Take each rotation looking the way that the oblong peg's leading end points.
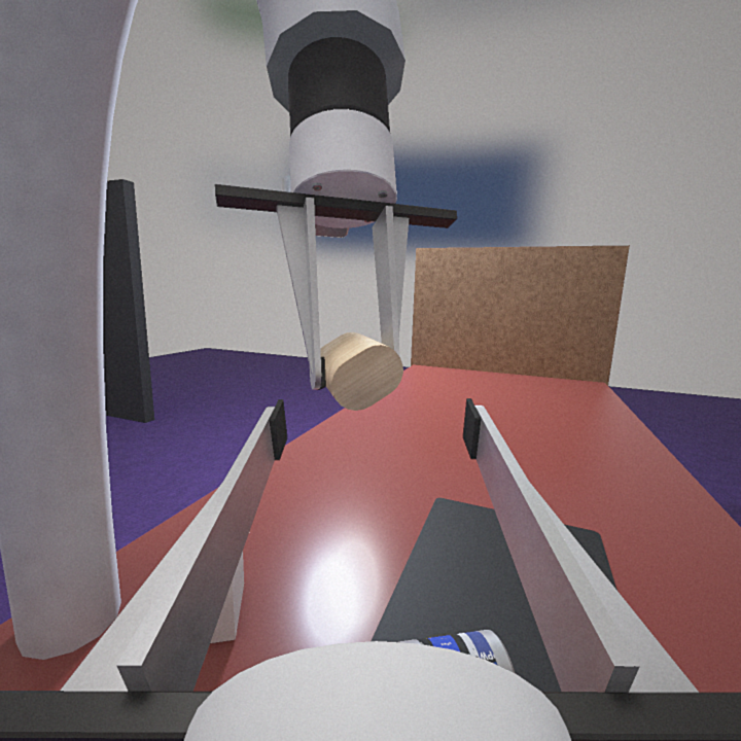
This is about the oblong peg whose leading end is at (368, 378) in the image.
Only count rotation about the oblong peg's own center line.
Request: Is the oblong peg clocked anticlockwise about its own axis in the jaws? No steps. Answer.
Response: no

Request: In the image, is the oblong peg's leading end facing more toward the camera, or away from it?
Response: toward
